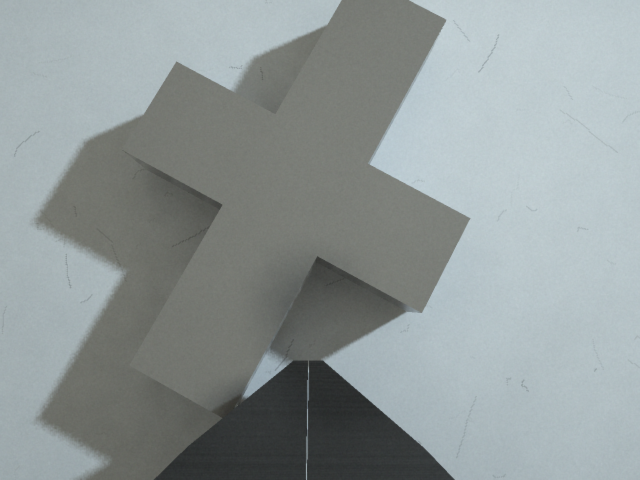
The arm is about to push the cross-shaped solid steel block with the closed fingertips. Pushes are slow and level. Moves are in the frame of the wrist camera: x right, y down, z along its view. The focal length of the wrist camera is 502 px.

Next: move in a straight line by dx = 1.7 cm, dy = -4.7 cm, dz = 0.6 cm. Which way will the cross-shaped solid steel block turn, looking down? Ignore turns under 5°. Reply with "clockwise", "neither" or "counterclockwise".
counterclockwise

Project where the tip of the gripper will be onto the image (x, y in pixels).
(377, 186)

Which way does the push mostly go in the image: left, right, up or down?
up

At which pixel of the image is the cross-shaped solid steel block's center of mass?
(296, 192)

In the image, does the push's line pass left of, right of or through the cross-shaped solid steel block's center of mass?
Right of it
